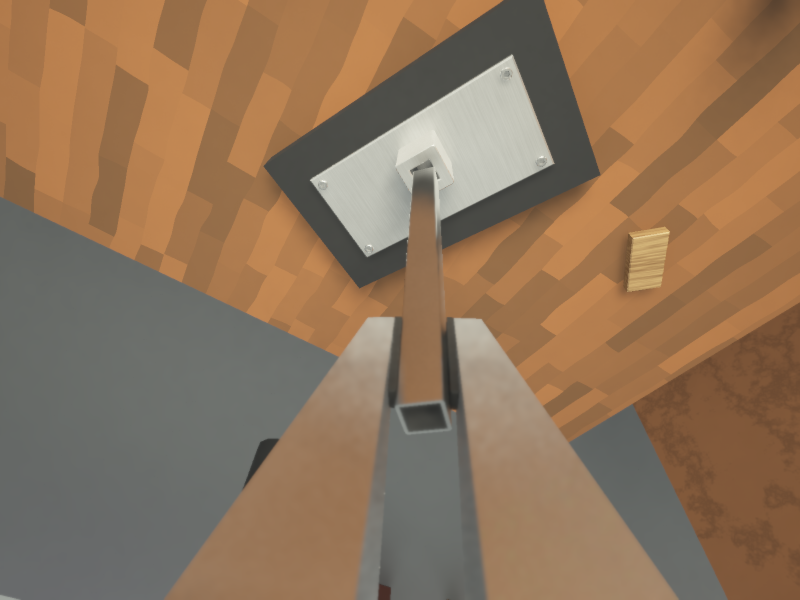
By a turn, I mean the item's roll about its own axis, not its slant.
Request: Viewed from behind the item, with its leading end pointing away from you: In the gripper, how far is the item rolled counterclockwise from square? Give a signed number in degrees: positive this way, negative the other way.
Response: 12

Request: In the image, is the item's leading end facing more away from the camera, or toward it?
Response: Away
